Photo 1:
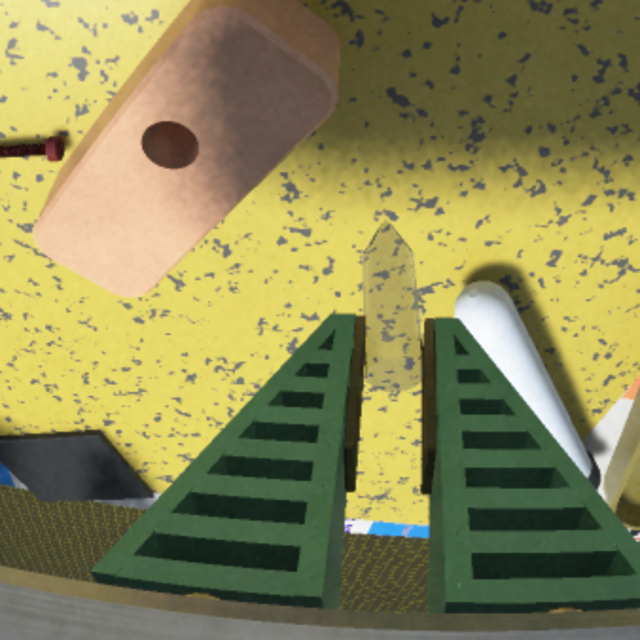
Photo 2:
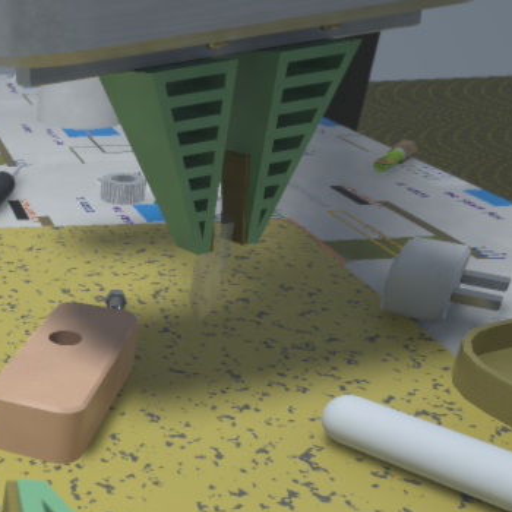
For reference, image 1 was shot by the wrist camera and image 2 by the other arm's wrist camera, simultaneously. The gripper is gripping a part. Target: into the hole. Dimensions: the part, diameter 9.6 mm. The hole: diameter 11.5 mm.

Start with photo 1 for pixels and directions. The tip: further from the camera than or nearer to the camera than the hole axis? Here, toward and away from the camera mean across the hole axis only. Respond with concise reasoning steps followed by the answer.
Photo 1: tip at (386, 226), hole at (170, 145)
Photo 2: tip at (199, 319), hole at (65, 338)
Let g be the gap along the axis, d the offset away from photo 1's camera, and s the offset to the right in photo 1
s ≈ 43.2 mm
In photo 1 it looks 2.1 mm out along the axis: 0.62 g + 0.76 d - 0.19 s = 2.1
In photo 2 it looks 8.8 mm out along the axis: 0.9 g - 0.42 d + 0.13 s = 8.8
Solving: g = 7.1 mm, d = 7.7 mm
So: further
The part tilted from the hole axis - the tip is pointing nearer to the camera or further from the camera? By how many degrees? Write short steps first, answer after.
If it were straight, the part would be seen about 42° from end-on
It's seen about 43° from end-on
Its tail end leans 43 - 42 = 1° further from the camera, so its tip points nearer to the camera
So: nearer, 1°
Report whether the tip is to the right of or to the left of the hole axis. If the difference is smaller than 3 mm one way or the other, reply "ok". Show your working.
Tip at (386, 226), hole at (170, 145)
Gap along the axis ≈ 7.2 mm
Pushed straight in, it lands at (385, 202)
Its miss has a component of 221.9 px to the right
Scale that way ≈ 5.13 px/mm
Offset = 221.9 / 5.13 = 43.3 mm
So: right
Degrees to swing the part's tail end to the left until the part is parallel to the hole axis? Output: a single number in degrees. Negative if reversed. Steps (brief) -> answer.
Tip at (386, 226)
30 mm back along its center line: (393, 350)
If it were straight, that would be at (391, 349)
The difference has a component of 2.8 px to the right
At about 5.95 px/mm, that's 2.8 / 5.95 = 0.5 mm
Its tail end leans asin(0.5 / 30) = 1° that way, so its tip points to the left
So: +1
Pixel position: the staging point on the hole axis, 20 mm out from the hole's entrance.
(148, 215)
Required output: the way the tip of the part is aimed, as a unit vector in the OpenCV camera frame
[-0.05, -0.71, 0.71]
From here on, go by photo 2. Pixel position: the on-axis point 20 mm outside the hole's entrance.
(69, 283)
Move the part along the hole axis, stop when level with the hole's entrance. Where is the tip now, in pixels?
(196, 339)
